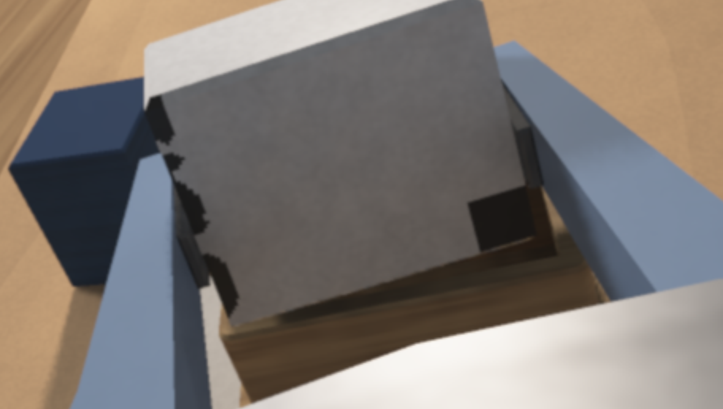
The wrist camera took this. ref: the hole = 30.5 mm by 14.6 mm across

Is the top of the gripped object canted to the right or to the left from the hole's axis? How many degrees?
2° right

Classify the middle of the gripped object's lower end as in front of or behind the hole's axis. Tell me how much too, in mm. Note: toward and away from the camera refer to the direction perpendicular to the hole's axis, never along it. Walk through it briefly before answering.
Bottom at (370, 249), hole at (389, 238)
Gap along the axis ≈ 1.9 mm
Pushed straight in, it lands at (375, 263)
Its miss has a component of 20.0 px toward the viewer
Scale that way ≈ 6.61 px/mm
Offset = 20.0 / 6.61 = 3.0 mm
=> 3.0 mm in front

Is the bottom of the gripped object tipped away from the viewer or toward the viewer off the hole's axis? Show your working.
If it were straight, the gripped object would be seen about 51° from end-on
It's seen about 55° from end-on
Its top leans 55 - 51 = 4° away from the viewer, so its bottom points toward the viewer
=> Toward

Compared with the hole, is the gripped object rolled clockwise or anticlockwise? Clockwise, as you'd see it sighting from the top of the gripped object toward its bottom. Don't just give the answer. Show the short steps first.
Across its bottom, its midline runs from (236, 289) to (509, 207)
Matched to the hole, that would run from (236, 275) to (514, 220)
So it's rolled about 9° anticlockwise
=> Anticlockwise
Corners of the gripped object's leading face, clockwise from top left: (232, 257), (492, 177), (527, 240), (240, 325)
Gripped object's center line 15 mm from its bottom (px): (329, 118)
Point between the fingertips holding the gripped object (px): (330, 123)
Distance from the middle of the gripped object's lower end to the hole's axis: 3.7 mm
